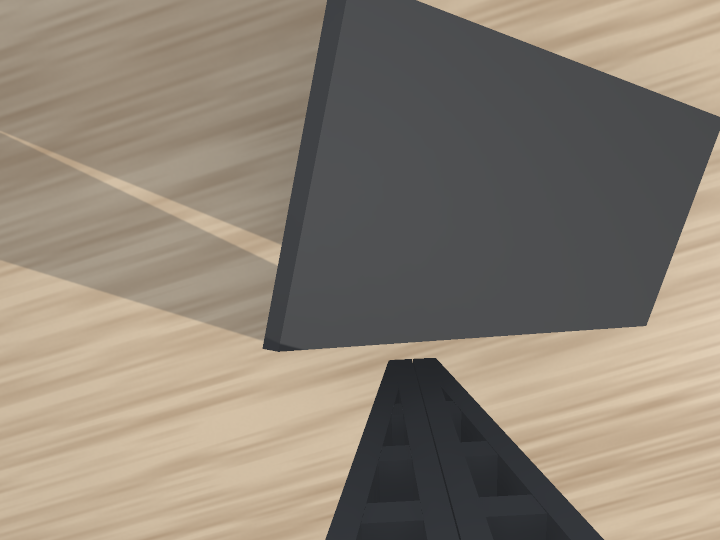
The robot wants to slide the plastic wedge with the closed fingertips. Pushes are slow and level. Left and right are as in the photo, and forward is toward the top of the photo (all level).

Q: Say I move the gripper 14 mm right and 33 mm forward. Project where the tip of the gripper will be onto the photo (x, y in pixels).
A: (498, 223)

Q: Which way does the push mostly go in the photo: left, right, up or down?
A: up

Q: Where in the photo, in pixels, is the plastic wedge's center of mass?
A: (463, 186)

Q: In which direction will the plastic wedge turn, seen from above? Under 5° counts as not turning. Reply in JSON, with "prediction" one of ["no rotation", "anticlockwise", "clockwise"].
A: {"prediction": "anticlockwise"}
